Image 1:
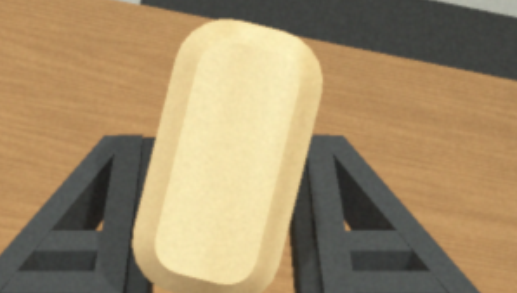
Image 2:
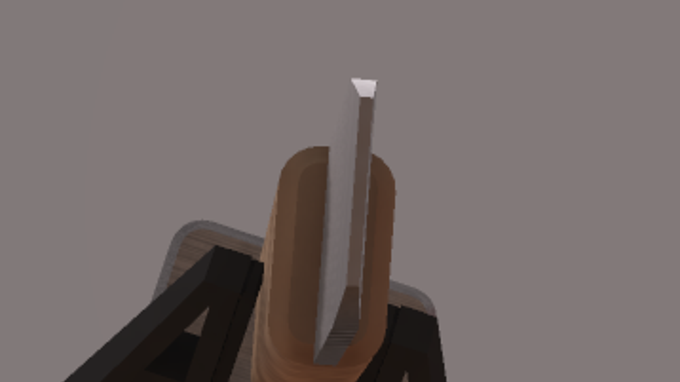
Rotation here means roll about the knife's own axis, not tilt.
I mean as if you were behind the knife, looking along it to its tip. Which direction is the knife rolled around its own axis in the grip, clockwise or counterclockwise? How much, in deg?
clockwise, 14°
